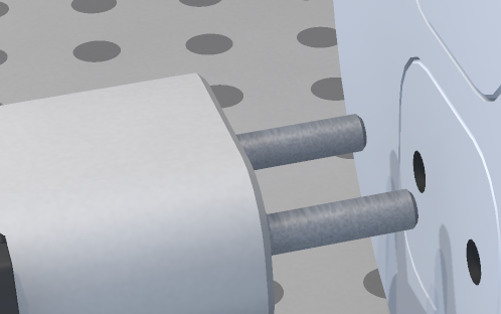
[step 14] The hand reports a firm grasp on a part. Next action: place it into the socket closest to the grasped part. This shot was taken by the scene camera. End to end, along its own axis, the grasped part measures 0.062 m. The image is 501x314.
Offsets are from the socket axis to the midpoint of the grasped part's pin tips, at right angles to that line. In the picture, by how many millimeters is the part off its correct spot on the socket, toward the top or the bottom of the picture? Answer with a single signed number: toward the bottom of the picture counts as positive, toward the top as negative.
-5.9 mm
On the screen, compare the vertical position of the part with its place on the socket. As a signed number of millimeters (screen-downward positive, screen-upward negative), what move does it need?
+5.9 mm
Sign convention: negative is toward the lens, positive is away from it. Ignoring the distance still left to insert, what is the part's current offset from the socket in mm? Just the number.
9.0
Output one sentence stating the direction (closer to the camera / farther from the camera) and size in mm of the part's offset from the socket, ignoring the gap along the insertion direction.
The part is 9.0 mm farther from the camera.
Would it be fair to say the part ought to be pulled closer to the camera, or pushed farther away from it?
pulled
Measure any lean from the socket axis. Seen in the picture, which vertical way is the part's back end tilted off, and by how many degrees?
Down, 3°
